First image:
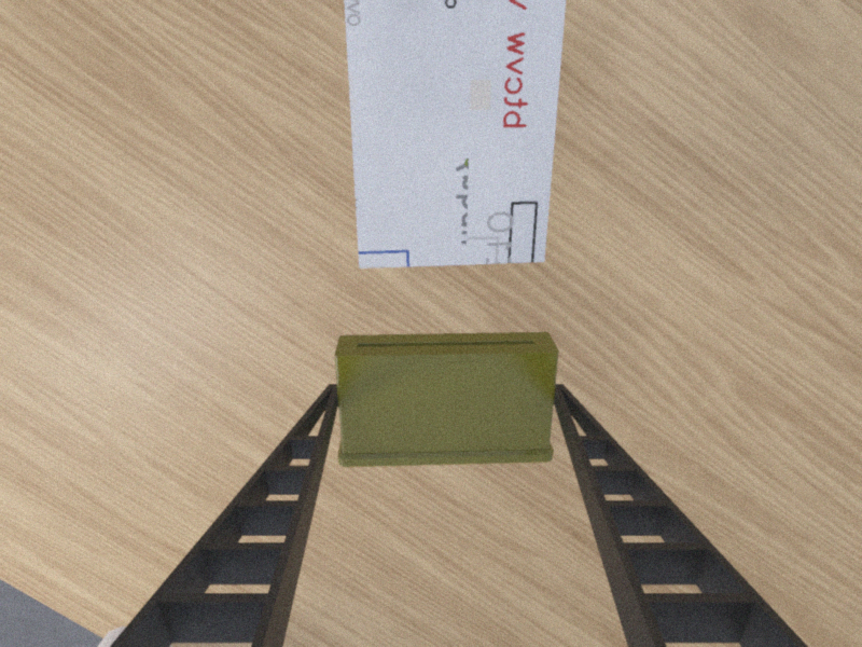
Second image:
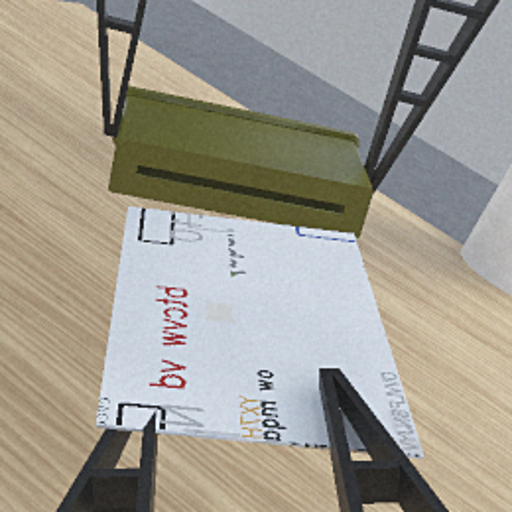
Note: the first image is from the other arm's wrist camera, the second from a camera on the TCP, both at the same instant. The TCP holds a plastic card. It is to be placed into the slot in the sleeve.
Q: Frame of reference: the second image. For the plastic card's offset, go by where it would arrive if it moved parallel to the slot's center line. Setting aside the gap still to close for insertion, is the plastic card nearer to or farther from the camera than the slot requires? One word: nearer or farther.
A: nearer

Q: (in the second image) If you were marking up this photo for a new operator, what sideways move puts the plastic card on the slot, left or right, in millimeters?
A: Right, 0.6 mm

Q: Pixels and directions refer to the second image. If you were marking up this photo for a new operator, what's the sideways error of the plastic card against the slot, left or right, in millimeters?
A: Left, 0.6 mm

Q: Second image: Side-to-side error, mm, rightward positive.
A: -0.6 mm

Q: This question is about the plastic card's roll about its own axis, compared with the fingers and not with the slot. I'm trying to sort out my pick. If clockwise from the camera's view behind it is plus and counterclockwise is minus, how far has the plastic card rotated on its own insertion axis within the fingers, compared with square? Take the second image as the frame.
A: 9°

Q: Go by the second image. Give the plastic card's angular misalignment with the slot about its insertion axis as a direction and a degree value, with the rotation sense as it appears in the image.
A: anticlockwise 4 deg

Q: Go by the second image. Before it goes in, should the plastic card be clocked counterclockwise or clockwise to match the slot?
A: clockwise

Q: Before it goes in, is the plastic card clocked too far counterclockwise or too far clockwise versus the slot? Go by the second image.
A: counterclockwise
